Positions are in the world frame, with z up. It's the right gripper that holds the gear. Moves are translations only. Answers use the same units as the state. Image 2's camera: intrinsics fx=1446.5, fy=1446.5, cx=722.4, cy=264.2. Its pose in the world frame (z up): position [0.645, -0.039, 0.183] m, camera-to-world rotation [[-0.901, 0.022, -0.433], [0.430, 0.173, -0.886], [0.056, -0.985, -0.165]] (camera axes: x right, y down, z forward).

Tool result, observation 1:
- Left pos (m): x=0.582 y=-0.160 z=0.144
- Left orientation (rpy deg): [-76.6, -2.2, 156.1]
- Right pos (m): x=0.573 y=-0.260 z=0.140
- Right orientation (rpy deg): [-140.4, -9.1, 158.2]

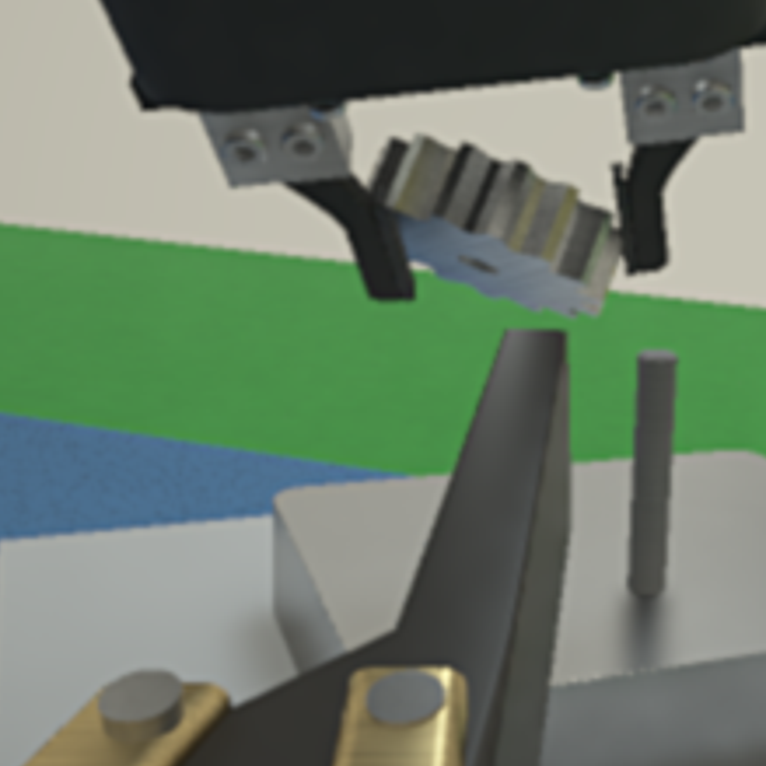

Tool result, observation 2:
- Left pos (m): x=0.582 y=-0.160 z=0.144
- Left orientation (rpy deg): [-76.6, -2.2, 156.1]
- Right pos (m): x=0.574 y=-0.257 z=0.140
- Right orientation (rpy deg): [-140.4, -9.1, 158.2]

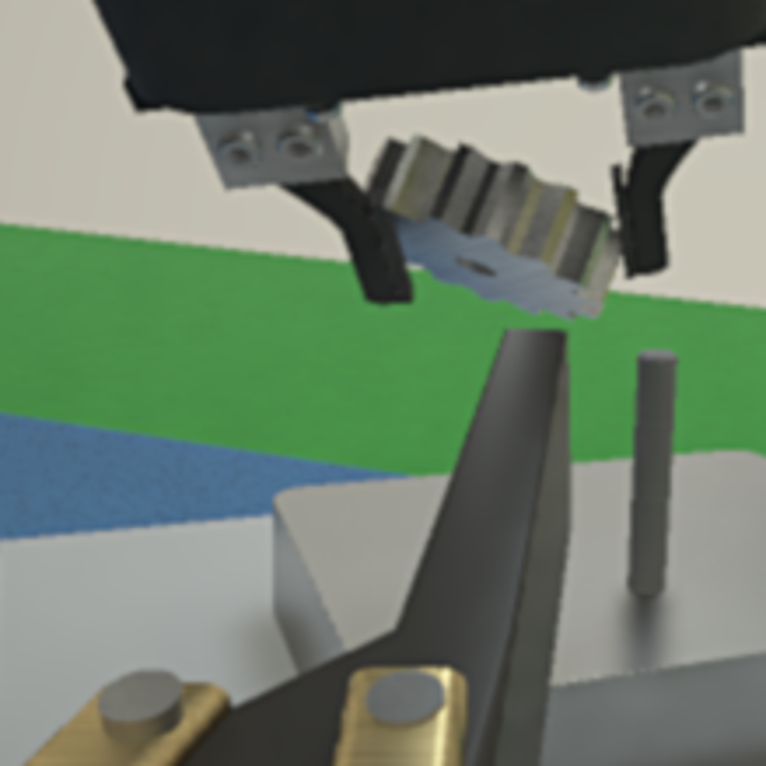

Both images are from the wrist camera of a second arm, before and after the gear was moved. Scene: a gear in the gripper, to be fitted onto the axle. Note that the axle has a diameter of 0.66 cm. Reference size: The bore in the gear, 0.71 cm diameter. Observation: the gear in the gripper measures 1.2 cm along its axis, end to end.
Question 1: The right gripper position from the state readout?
x=0.574 y=-0.257 z=0.140
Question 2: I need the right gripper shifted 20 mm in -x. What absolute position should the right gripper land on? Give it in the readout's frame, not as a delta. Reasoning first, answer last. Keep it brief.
Now at x=0.574 y=-0.257 z=0.140
Move by x=-0.020 y=0.000 z=0.000
x: 0.574 - 0.020 = 0.554
y: -0.257 + 0.000 = -0.257
z: 0.140 + 0.000 = 0.140
=> x=0.554 y=-0.257 z=0.140
